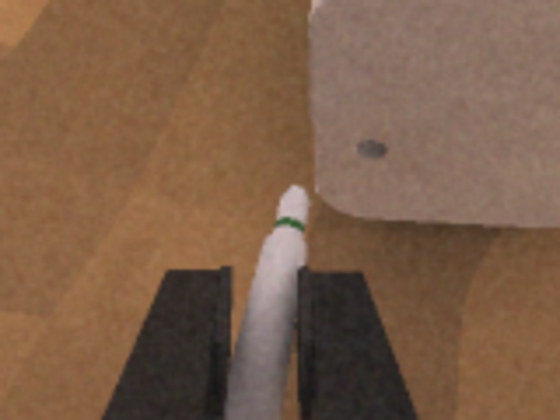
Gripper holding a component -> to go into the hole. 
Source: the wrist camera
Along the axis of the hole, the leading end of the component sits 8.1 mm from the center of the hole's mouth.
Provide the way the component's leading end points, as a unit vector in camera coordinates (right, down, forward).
[0.14, -0.80, 0.59]
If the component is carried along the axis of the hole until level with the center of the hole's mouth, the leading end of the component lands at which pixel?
[302, 143]
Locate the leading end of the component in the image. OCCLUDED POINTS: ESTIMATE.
[297, 190]
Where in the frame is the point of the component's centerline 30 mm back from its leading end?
[253, 394]
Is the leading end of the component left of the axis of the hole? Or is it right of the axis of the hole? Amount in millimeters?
left, 10 mm
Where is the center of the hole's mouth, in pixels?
[371, 150]
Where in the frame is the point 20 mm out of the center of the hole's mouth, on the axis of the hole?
[365, 272]
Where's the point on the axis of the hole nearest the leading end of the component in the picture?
[369, 197]
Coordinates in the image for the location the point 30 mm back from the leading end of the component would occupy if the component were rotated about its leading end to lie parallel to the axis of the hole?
[277, 396]
